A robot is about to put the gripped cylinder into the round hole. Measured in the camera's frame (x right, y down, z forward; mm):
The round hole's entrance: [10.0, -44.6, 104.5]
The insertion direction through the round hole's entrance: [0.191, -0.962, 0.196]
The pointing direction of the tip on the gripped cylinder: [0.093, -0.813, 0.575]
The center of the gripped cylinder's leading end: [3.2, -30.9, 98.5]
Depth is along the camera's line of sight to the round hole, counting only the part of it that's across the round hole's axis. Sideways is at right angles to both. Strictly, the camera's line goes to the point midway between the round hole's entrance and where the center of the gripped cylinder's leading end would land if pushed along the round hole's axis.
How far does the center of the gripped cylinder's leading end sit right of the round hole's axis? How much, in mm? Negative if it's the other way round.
-4
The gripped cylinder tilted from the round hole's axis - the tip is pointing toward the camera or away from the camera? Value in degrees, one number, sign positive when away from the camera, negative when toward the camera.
24
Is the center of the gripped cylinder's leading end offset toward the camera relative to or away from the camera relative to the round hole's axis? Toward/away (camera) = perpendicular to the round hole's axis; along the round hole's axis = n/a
Toward
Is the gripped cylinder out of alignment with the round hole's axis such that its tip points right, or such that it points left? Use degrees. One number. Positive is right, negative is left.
-4
